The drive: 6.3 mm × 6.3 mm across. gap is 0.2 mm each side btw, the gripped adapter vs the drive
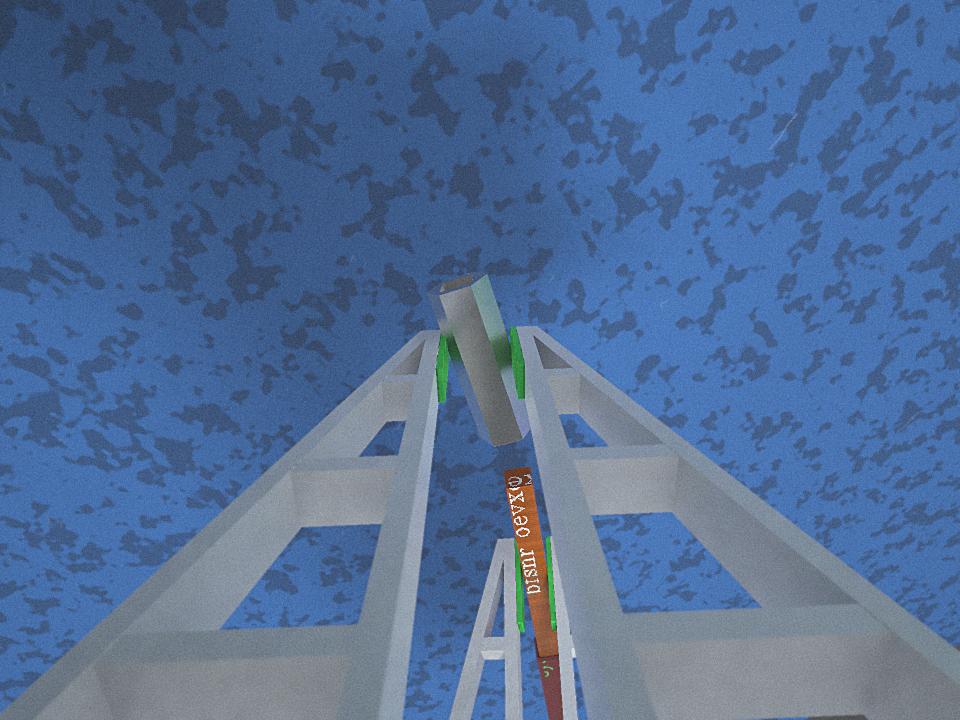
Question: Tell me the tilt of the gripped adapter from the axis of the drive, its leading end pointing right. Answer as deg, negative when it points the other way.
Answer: 8
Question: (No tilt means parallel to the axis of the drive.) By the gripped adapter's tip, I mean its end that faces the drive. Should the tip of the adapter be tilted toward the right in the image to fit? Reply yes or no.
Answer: no
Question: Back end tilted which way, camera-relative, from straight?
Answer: Away from the camera.
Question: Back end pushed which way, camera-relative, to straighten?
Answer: Toward the camera.
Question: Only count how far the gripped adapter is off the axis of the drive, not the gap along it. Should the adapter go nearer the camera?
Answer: Yes
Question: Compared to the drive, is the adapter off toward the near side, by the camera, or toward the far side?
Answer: Toward the far side, 1.5 mm.
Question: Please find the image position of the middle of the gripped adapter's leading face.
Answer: (508, 431)
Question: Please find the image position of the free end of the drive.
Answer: (518, 477)
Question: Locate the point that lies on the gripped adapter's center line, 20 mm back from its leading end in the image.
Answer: (480, 352)
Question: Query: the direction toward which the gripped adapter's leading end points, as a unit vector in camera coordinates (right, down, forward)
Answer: [0.31, 0.88, 0.36]
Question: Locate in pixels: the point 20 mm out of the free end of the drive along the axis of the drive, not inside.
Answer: (505, 408)
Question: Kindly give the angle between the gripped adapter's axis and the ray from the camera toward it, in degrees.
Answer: 61
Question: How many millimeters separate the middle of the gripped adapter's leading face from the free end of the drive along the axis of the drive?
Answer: 12.8 mm
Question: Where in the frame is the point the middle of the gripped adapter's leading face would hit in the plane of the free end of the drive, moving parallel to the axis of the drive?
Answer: (515, 473)
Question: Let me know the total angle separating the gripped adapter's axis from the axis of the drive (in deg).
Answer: 12
